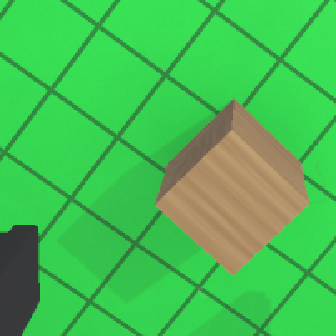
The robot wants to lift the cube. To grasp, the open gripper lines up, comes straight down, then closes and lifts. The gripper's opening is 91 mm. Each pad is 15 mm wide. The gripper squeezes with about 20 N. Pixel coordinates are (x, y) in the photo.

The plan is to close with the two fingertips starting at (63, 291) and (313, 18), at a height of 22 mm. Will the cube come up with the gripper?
Yes
